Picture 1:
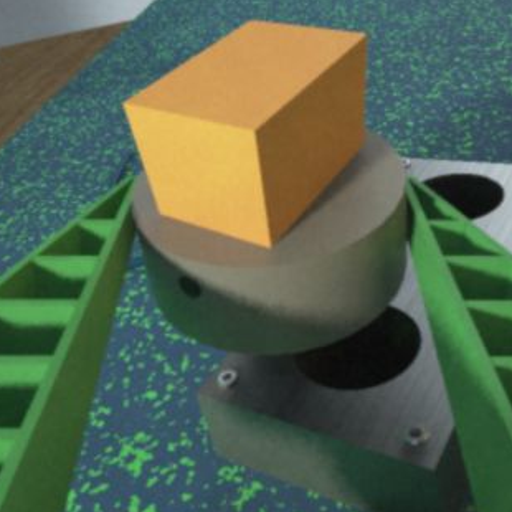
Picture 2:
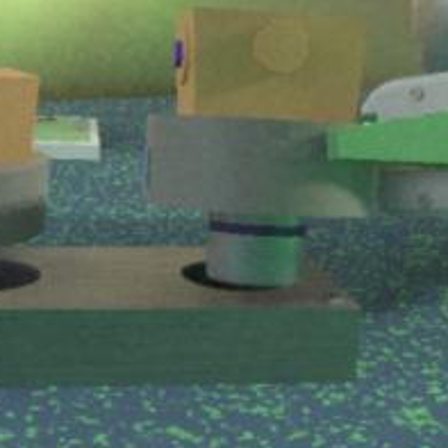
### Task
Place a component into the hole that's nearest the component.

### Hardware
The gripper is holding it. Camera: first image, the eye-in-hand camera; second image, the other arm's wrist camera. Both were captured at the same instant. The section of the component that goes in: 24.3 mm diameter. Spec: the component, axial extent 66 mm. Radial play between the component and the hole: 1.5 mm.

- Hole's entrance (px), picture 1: [356, 342]
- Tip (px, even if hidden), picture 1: [284, 315]
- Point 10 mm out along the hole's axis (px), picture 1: [348, 307]
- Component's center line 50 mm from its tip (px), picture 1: [261, 135]
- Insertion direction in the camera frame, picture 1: [0.22, 0.90, 0.38]
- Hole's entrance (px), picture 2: [234, 274]
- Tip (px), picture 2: [254, 278]
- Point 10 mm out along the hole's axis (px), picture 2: [236, 238]
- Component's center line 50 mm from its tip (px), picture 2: [264, 80]
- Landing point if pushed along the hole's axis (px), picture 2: [253, 295]
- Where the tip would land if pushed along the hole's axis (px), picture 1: [288, 330]
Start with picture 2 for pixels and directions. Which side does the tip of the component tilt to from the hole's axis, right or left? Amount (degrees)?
Right, 0.3°
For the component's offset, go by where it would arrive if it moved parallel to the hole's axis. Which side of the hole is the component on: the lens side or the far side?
the lens side
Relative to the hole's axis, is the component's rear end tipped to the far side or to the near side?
Far side
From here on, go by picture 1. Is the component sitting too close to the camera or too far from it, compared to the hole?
Too far
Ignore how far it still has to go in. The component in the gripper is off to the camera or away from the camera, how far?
Away from the camera, 10 mm.
